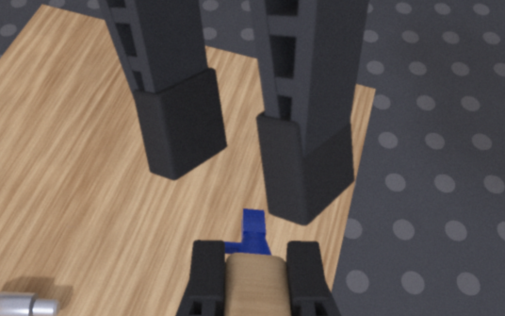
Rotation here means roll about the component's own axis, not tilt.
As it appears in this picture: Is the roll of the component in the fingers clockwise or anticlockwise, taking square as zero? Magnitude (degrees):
4.9° clockwise

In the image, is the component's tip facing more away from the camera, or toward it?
away
